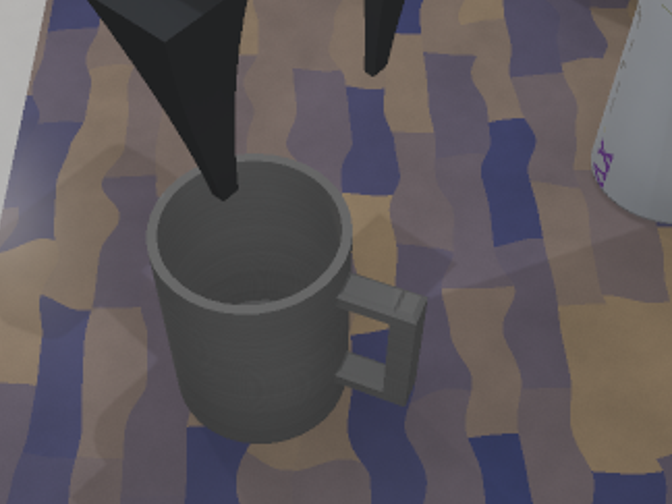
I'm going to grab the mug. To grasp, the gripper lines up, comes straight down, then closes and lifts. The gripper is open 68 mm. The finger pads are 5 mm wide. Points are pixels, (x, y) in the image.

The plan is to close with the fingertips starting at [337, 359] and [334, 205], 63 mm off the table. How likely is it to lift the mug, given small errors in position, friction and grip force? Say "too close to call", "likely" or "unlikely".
likely
